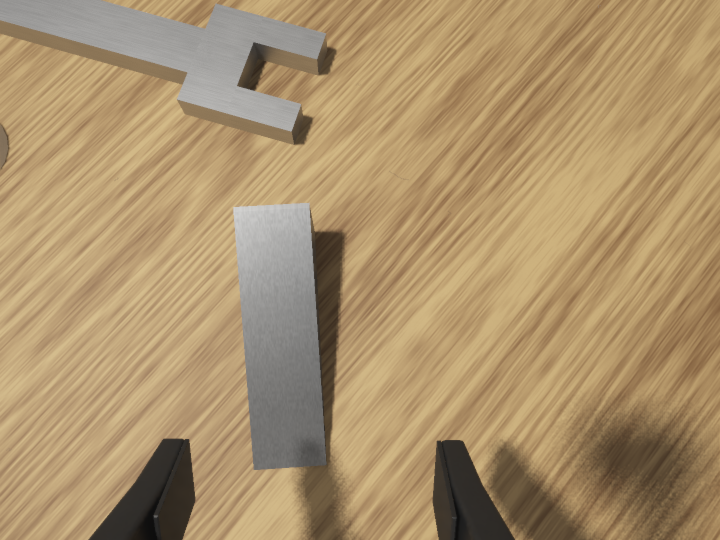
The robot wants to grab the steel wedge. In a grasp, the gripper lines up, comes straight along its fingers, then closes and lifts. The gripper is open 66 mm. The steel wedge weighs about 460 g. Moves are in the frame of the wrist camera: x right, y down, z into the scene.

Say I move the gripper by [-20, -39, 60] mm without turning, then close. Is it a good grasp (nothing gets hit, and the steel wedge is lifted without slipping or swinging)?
No.
